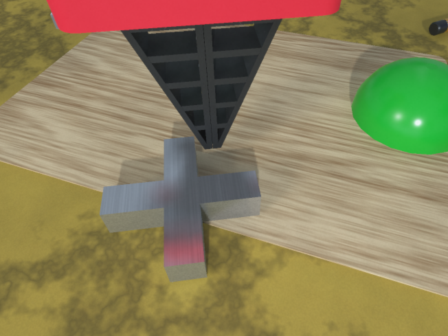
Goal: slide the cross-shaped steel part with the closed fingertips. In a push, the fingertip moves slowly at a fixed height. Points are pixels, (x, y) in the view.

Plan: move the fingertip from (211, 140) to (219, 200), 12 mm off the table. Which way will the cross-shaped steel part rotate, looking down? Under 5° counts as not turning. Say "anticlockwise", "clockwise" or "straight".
clockwise

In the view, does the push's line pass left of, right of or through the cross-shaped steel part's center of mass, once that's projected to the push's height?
Right of it

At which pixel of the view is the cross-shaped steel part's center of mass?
(183, 201)
